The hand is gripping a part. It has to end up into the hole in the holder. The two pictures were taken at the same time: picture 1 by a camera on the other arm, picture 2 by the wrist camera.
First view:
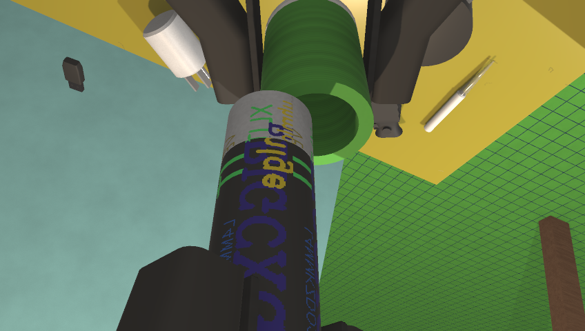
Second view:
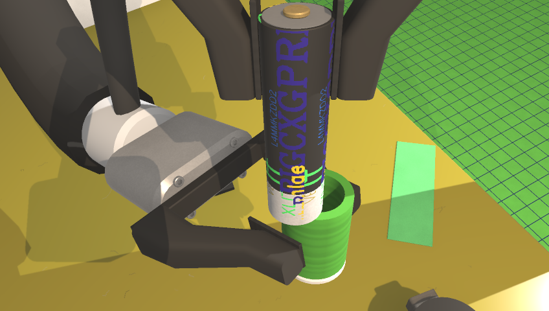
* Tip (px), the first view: (270, 122)
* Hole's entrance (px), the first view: (315, 127)
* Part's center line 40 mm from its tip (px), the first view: (261, 295)
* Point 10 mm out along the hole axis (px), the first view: (317, 160)
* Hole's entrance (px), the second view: (317, 192)
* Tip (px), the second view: (295, 205)
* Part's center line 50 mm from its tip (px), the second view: (296, 71)
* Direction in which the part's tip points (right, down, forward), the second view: [0.03, 0.77, 0.63]
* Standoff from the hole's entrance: 0 mm
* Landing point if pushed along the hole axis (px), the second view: (295, 205)
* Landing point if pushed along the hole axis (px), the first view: (270, 121)

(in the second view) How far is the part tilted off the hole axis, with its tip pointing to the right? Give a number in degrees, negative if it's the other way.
0

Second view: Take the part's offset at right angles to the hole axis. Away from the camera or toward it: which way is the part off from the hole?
toward
